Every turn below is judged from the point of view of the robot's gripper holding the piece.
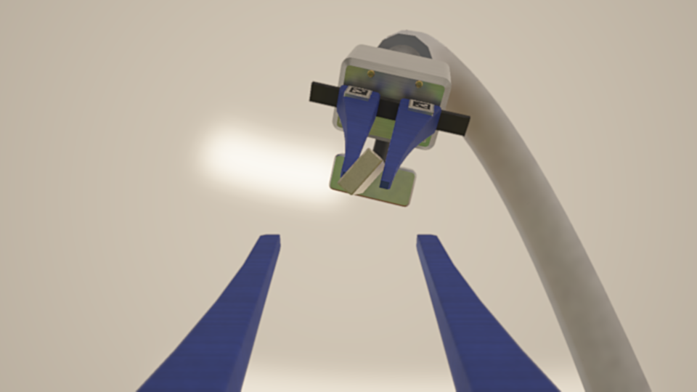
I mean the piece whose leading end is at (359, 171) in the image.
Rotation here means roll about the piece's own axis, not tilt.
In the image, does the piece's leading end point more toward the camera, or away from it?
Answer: Toward

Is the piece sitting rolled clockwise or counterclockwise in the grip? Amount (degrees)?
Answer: Counterclockwise, 29°

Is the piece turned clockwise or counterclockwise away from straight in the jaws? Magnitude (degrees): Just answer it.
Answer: Counterclockwise, 29°
